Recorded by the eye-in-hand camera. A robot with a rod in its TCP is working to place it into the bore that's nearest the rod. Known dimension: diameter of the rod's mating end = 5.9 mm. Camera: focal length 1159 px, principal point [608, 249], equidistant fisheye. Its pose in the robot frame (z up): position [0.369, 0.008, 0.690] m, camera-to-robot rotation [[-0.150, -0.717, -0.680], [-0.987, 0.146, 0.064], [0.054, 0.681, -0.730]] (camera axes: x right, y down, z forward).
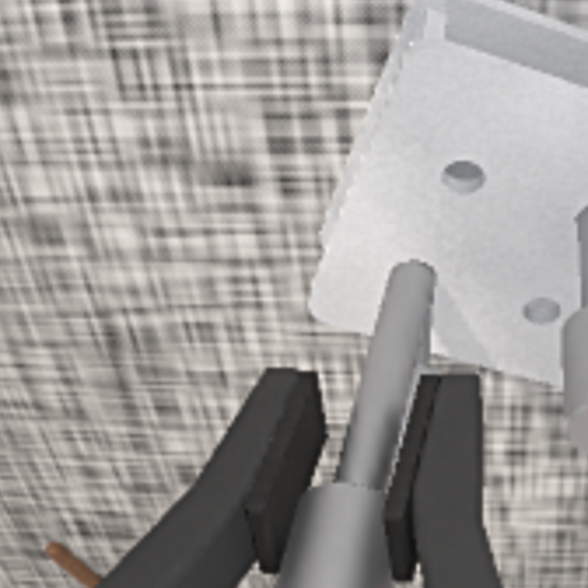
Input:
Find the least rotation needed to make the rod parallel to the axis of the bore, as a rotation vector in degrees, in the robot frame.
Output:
[5, -4, 0]
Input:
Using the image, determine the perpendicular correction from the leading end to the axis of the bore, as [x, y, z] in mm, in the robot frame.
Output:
[-4.8, -4.3, 0.0]
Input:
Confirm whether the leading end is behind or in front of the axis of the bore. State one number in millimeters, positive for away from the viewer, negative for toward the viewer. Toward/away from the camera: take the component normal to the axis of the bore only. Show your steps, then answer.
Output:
Leading end at [413, 275], bore at [463, 177]
Gap along the axis ≈ 23.9 mm
Pushed straight in, it lands at [425, 156]
Its miss has a component of 18.0 px toward the viewer
Scale that way ≈ 5.5 px/mm
Offset = 18.0 / 5.5 = 3.3 mm
Answer: -3.3
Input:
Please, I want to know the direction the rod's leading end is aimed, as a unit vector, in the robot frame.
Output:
[-0.07, -0.09, -0.99]
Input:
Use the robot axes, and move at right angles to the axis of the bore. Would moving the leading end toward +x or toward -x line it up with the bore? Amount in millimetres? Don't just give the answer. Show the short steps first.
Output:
Move to the right ≈ 5.6 mm, along [-0.30, -0.95, 0.00]
Move away from the viewer ≈ 3.3 mm, along [-0.95, 0.30, 0.00]
x: 5.6 × -0.3 + 3.3 × -0.95 = -4.8 mm
Answer: -x, 4.8 mm
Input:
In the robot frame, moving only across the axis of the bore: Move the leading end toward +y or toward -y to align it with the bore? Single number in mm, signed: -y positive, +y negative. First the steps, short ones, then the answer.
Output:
Move to the right ≈ 5.6 mm, along [-0.30, -0.95, 0.00]
Move away from the viewer ≈ 3.3 mm, along [-0.95, 0.30, 0.00]
y: 5.6 × -0.95 + 3.3 × 0.3 = -4.3 mm
Answer: 4.3
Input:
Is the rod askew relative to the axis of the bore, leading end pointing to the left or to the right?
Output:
Right
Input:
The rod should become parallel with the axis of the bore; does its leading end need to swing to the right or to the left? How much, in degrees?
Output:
Left, 6°
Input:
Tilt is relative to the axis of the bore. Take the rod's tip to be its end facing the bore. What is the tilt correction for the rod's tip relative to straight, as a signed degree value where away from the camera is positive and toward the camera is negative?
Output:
-3°
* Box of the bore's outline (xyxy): [442, 160, 484, 194]
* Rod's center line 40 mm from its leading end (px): [348, 534]
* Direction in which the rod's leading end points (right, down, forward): [0.04, -0.64, 0.77]
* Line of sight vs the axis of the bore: 39°
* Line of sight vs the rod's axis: 42°
